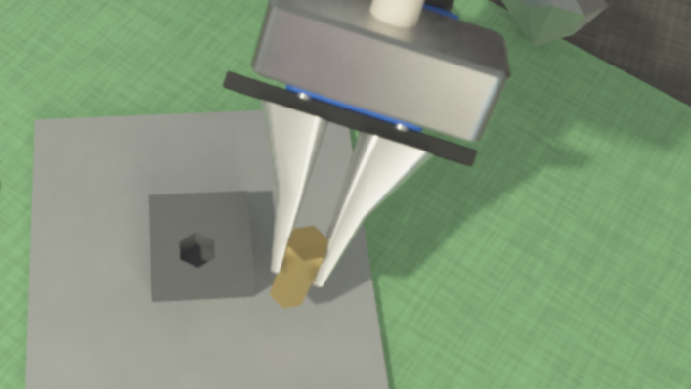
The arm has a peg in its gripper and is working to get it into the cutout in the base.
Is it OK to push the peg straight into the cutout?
Not yet. Swing the peg's tail end 6° left, pivoting on its leading end. Roll it 20° counterclockwise, as seen from its tail end. Shift the peg 36.0 mm left and 15.5 mm farther from the camera. Then guide it straight in.
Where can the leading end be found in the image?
(287, 291)
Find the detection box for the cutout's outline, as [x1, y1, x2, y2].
[179, 232, 215, 267]
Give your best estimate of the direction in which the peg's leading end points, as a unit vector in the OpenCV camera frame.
[-0.13, 0.52, 0.85]
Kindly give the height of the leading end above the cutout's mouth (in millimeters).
2.8 mm
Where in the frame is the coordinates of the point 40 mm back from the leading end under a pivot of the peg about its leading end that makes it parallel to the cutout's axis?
(296, 244)
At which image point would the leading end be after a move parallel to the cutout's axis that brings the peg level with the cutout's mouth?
(287, 294)
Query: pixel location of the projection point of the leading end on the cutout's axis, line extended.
(197, 246)
